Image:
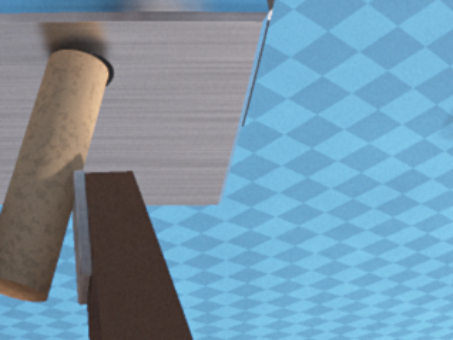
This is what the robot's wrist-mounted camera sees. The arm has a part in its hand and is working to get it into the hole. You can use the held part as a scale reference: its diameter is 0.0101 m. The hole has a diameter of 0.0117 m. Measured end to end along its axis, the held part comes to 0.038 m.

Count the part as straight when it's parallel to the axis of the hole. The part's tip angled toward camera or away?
toward
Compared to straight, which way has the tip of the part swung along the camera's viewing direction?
Toward the camera
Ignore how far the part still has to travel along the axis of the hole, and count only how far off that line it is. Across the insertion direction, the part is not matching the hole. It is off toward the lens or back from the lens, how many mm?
Toward the lens, 3 mm.
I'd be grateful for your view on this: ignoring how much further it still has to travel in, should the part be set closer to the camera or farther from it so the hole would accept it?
farther
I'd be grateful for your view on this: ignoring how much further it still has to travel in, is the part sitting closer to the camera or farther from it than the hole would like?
closer
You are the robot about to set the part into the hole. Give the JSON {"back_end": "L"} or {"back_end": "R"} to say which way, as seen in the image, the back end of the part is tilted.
{"back_end": "L"}
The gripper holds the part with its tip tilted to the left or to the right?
The tip is tilted to the right.
